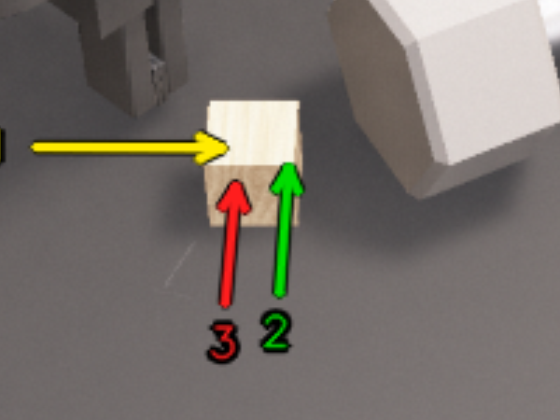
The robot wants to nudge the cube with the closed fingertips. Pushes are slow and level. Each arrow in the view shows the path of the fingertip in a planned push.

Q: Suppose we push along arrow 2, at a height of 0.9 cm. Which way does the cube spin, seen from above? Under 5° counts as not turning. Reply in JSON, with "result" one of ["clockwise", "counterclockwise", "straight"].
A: {"result": "counterclockwise"}
